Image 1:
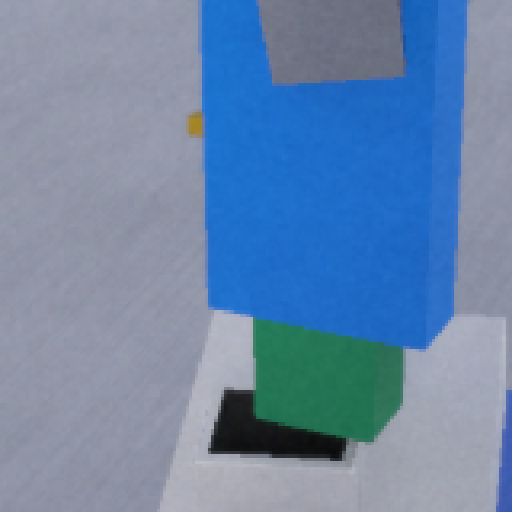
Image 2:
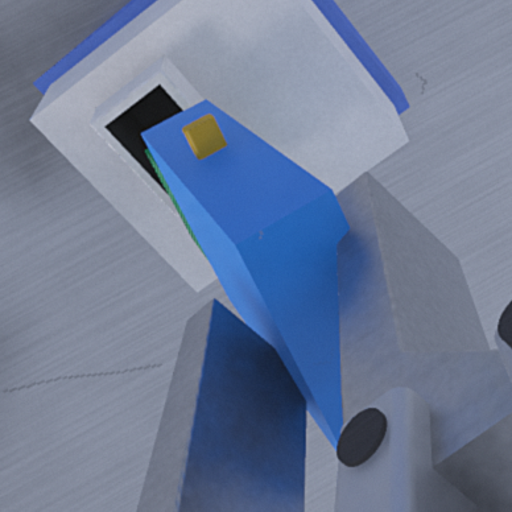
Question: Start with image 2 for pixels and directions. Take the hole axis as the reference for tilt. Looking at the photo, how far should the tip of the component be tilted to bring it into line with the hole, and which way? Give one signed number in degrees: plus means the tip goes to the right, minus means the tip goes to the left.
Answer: 14°
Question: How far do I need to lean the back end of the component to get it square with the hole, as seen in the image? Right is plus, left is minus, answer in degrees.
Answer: -14°
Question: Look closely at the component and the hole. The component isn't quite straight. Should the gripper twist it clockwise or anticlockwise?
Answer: anticlockwise
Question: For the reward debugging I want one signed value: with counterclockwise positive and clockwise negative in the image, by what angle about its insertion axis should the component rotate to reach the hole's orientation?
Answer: 14°
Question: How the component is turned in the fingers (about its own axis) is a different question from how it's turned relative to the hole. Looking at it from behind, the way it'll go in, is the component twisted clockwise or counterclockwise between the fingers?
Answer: clockwise
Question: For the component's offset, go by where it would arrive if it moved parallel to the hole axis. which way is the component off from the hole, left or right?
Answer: right
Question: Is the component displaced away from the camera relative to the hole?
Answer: Yes
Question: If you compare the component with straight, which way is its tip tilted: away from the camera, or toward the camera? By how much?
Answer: Away from the camera, 12 degrees
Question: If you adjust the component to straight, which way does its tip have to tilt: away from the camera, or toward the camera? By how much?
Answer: Toward the camera, 12 degrees
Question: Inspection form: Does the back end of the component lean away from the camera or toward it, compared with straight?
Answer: The back end leans 12° toward the camera.
